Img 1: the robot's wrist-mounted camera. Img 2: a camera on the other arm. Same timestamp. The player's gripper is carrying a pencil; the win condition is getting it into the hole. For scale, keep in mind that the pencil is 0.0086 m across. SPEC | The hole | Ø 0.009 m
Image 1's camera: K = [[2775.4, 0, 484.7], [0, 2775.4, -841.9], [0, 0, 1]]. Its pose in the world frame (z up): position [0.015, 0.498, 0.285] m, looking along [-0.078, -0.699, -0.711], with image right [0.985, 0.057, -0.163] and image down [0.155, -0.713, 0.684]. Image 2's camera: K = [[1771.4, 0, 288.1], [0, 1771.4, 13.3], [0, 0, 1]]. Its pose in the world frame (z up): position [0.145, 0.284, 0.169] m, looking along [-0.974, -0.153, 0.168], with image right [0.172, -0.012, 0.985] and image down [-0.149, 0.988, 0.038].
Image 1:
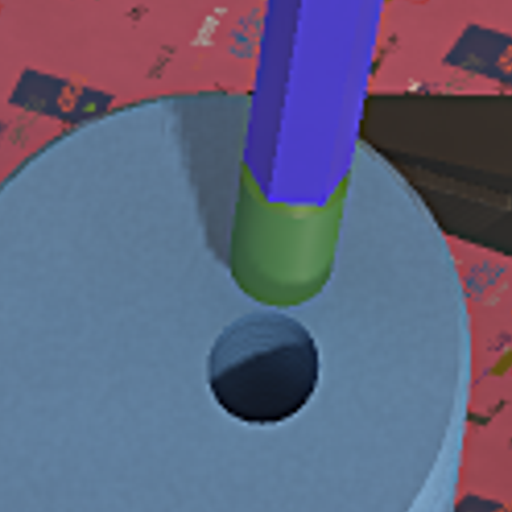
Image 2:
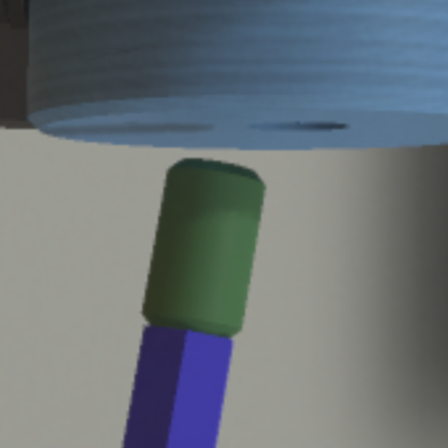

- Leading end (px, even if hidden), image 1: x=279, y=265
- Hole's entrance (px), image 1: x=263, y=366
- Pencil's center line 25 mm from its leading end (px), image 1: x=311, y=78
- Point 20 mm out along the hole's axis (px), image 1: x=262, y=262
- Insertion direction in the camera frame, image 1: [-0.05, 0.70, 0.71]
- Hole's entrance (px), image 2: x=297, y=126
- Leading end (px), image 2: x=218, y=166
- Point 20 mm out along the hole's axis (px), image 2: x=298, y=362
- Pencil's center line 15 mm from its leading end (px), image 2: x=187, y=342
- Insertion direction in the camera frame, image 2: [0.00, -0.99, 0.15]
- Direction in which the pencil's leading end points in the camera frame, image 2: [0.16, -0.96, 0.24]
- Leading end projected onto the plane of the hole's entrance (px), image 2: x=218, y=125
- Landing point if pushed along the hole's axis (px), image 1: x=279, y=283

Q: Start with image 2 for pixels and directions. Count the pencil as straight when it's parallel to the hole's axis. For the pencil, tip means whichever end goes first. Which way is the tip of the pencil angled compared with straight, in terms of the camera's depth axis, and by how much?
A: Away from the camera, 5°

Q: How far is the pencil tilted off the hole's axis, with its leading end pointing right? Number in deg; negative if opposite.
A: 9

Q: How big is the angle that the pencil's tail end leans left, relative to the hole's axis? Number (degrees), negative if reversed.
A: 9

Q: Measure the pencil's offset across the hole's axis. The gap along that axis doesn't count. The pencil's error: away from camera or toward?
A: Toward the camera.

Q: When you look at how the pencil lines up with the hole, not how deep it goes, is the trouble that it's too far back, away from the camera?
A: No

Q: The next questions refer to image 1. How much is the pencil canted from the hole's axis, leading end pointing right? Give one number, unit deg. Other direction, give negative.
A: -6

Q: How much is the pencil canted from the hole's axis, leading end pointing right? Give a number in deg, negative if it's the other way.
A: -6

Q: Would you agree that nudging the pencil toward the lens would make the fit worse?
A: No

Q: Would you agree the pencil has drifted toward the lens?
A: No
